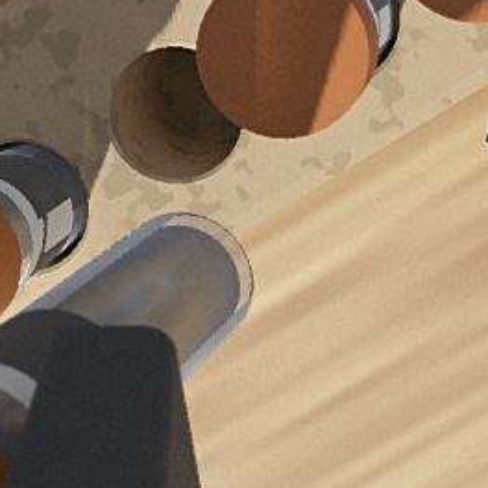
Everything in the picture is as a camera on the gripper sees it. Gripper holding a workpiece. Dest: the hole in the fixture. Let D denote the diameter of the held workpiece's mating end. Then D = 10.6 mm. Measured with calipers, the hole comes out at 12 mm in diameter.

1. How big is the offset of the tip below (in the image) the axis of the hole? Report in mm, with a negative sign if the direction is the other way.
8.1
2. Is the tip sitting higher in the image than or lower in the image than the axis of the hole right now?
lower
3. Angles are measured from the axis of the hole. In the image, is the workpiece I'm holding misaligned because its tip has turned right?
Yes
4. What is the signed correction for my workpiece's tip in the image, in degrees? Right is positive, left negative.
-7°
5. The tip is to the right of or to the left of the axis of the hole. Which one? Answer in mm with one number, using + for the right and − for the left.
6.8
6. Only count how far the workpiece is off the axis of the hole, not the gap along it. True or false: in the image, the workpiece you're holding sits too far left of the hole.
False
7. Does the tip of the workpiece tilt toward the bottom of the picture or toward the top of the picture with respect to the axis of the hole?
up
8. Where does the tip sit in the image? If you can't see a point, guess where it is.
(189, 277)
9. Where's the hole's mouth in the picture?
(175, 113)
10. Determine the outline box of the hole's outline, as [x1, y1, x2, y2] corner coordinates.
[108, 47, 242, 179]
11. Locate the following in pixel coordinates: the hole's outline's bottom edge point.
(177, 179)
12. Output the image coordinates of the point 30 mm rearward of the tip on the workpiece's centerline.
(26, 415)
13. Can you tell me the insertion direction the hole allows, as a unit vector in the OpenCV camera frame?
[0.00, -0.17, 0.99]
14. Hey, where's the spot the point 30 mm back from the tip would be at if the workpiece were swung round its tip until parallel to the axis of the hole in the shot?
(87, 391)
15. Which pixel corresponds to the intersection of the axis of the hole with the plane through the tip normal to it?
(92, 169)
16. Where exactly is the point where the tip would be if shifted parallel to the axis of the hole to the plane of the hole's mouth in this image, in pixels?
(254, 203)
